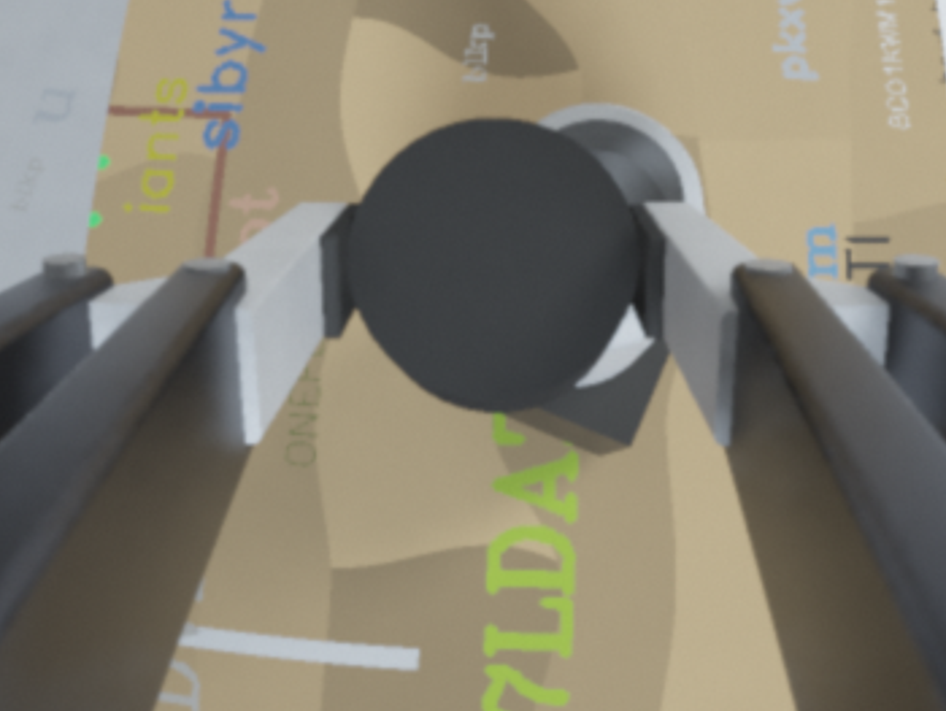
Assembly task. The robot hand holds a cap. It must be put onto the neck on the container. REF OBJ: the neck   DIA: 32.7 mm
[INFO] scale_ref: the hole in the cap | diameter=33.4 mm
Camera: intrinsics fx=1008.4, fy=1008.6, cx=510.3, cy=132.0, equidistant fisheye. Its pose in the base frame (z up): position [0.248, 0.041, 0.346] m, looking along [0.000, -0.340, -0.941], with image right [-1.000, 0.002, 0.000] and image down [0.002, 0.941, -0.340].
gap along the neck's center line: 1.4 mm
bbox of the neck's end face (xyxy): [499, 105, 699, 298]
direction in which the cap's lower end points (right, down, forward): [0.01, 0.34, 0.94]
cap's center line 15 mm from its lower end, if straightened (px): [495, 267]
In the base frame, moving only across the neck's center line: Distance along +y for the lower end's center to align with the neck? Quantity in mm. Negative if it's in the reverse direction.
-14.3
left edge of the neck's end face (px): [499, 199]
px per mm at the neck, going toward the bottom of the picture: 6.2
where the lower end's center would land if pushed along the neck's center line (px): [496, 290]
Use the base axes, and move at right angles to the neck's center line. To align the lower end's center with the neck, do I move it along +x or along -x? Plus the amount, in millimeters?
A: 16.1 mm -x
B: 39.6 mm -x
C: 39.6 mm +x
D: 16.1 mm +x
A
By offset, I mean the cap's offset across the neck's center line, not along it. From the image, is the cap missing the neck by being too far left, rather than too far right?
Yes
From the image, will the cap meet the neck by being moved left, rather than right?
No
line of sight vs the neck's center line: 16.8 deg
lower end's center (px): [496, 288]
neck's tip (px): [600, 199]
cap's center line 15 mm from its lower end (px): [494, 266]
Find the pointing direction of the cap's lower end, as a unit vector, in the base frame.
[-0.01, 0.01, -1.00]
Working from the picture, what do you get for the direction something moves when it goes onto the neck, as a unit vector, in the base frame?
[0.00, 0.00, -1.00]
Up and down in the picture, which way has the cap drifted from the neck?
Down
